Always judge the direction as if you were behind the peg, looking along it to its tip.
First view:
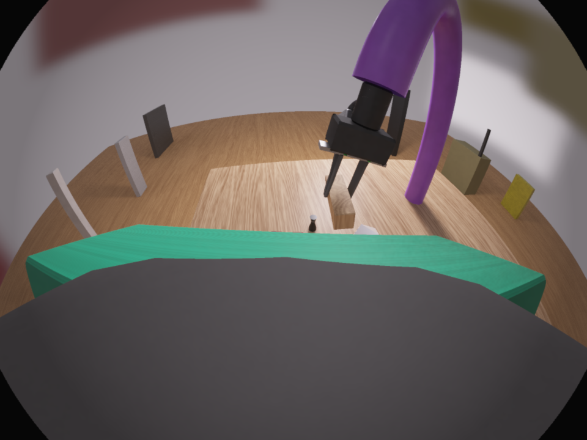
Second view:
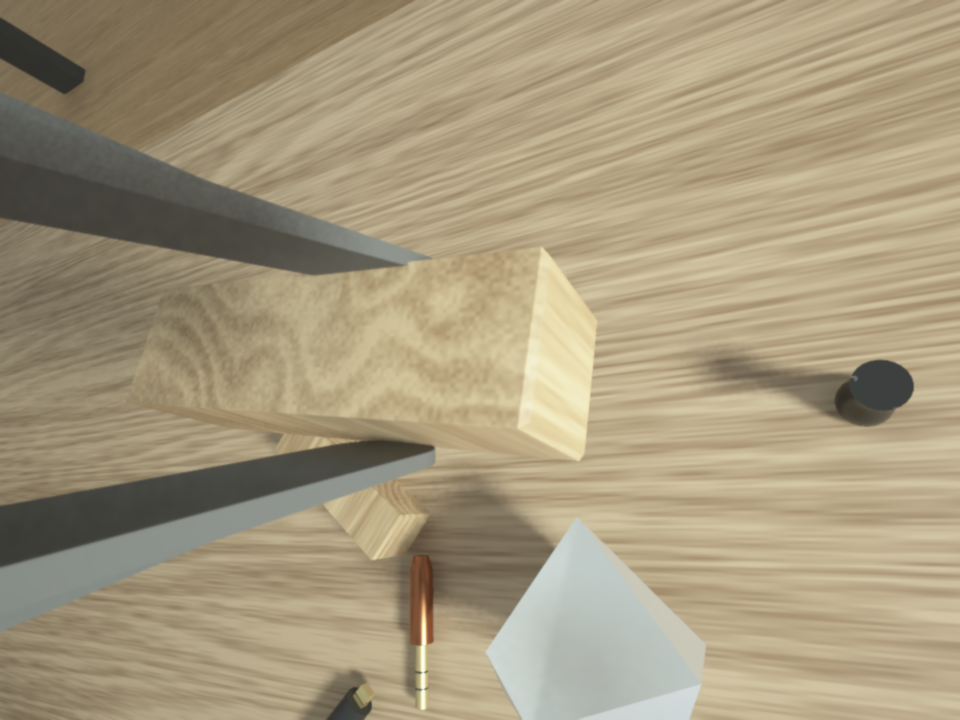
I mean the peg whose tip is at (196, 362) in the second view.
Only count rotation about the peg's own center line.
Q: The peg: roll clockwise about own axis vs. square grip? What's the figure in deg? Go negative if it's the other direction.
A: 18

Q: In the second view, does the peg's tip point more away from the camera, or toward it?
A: Away
